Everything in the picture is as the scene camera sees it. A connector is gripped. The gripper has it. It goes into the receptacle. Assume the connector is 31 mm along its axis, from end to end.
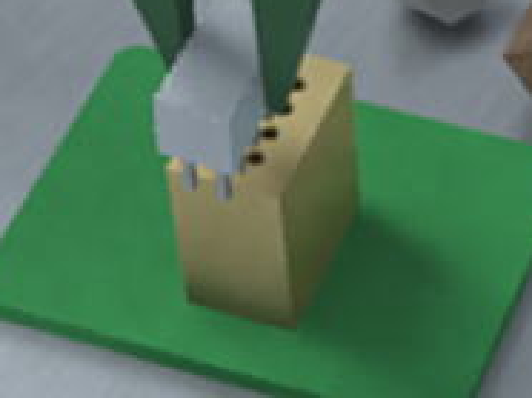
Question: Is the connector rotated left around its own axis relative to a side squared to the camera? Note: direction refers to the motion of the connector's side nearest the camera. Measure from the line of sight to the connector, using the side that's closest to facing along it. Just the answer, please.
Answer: Yes
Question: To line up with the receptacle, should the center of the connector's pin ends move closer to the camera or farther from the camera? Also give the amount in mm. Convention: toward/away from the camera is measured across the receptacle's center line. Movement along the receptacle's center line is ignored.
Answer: Farther, 16.3 mm
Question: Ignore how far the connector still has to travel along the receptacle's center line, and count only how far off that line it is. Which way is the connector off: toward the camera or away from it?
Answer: Toward the camera, 16.3 mm.
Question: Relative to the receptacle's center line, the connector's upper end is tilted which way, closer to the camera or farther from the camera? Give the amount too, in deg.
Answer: Closer, 4°
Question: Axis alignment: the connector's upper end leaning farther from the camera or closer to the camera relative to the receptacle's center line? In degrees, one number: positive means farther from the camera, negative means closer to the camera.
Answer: -4
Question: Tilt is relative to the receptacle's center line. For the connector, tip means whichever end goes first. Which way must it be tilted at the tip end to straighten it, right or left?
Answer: right
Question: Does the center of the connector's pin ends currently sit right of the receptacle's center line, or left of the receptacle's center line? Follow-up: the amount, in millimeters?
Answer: Left, 7.7 mm
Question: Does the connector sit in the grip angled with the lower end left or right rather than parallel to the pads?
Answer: Left
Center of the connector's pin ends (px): (229, 150)
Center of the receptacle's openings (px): (260, 116)
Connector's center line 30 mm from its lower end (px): (223, 60)
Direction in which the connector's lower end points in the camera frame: [-0.04, 0.57, 0.82]
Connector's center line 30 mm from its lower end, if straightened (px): (217, 53)
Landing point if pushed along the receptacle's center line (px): (232, 172)
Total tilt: 5°
